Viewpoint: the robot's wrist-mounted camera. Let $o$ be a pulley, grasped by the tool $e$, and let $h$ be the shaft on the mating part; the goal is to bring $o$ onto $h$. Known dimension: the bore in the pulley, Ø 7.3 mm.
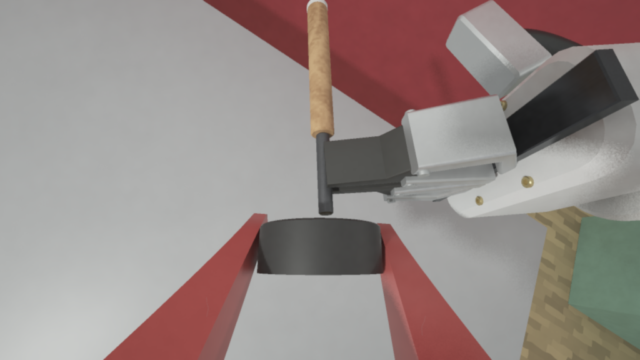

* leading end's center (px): (320, 227)
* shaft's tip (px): (326, 214)
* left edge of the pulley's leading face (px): (261, 227)
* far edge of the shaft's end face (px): (326, 215)
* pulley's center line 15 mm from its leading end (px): (320, 261)
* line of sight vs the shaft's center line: 80°
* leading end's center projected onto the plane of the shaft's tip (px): (319, 214)
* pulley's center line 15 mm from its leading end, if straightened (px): (321, 261)
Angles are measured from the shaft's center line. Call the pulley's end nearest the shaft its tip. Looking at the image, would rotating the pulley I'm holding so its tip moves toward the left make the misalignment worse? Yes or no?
No
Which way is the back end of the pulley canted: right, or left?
It's canted left.
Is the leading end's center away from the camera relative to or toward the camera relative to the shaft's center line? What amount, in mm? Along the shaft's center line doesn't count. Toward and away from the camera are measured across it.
Hard to tell from this view: somewhere between 6 mm toward and 6 mm away. I'd look again from closer, or from another side.
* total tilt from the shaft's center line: 2°
